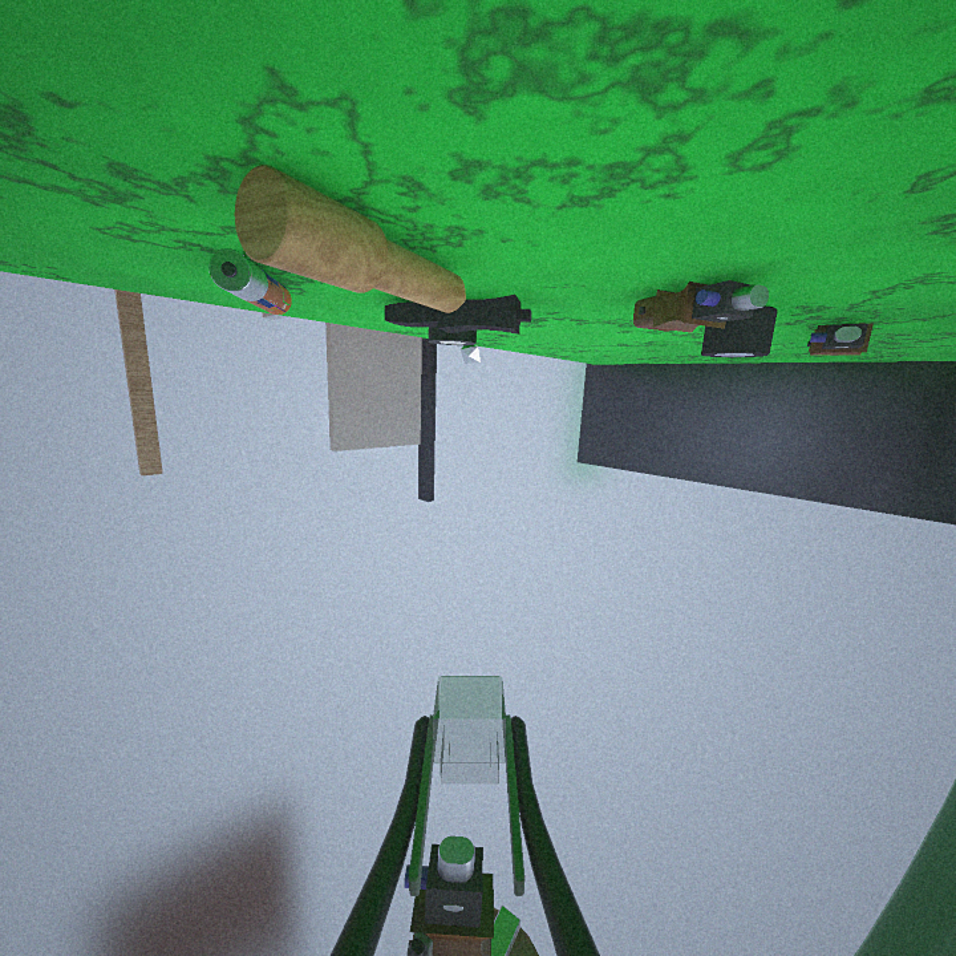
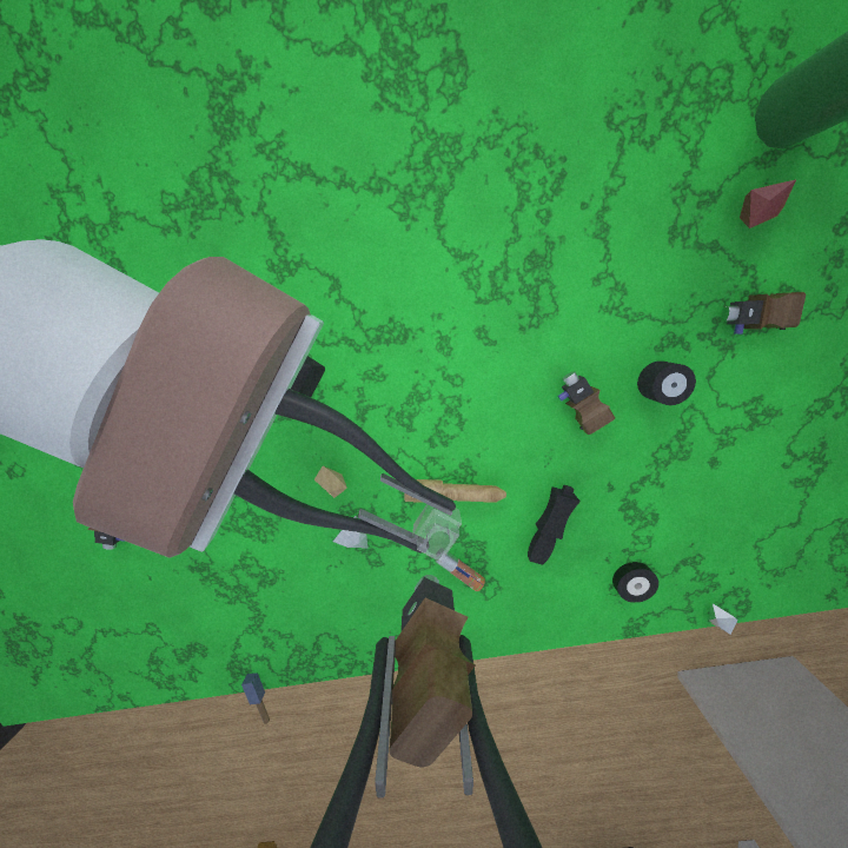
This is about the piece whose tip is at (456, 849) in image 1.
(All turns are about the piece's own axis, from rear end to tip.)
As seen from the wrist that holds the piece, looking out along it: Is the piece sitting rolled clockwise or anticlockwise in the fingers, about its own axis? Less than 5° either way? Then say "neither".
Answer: clockwise
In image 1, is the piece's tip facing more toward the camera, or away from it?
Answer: toward
